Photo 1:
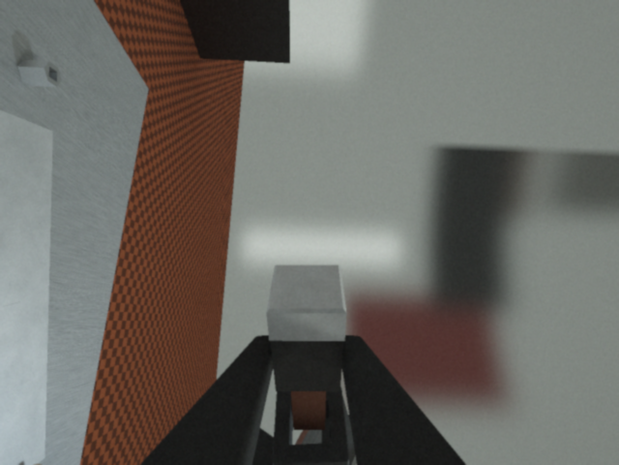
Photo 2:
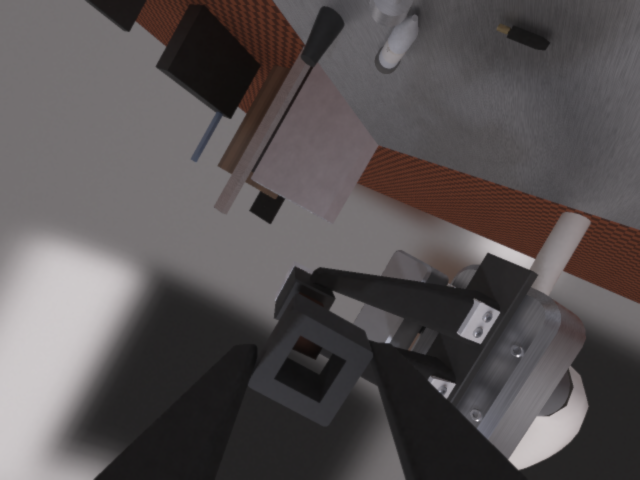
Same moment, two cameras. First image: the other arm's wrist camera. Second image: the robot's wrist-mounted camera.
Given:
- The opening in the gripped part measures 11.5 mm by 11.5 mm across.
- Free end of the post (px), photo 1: (309,414)
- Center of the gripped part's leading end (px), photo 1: (309,421)
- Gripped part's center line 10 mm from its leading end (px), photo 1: (311,436)
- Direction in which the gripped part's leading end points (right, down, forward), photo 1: [-0.04, -0.82, -0.57]
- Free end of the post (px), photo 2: (309,339)
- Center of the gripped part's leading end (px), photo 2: (311,345)
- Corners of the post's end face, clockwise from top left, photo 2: (302,318), (331,332), (315,360), (286,346)
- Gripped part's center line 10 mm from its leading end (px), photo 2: (310,366)
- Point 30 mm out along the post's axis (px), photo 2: (320,421)
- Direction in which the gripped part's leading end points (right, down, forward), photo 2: [-0.01, -0.15, 0.99]
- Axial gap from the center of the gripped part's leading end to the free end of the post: 2.5 mm
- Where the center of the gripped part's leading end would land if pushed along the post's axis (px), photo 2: (310,340)
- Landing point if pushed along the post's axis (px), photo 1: (309,416)
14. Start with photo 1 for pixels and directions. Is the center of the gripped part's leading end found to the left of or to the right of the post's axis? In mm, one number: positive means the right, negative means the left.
0.1
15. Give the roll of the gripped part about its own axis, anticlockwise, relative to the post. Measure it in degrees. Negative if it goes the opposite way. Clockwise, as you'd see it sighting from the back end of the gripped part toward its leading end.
-2
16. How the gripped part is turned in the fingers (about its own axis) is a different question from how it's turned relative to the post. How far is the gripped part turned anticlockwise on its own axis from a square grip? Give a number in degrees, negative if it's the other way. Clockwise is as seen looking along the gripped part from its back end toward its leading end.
-31
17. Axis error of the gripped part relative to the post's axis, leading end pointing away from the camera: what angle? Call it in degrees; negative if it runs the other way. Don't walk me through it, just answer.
-5
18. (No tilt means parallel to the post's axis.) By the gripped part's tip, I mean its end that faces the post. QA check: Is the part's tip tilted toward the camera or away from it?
The tip is tilted 5° toward the camera.
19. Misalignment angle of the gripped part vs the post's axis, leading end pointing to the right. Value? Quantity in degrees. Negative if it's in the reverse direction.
-2
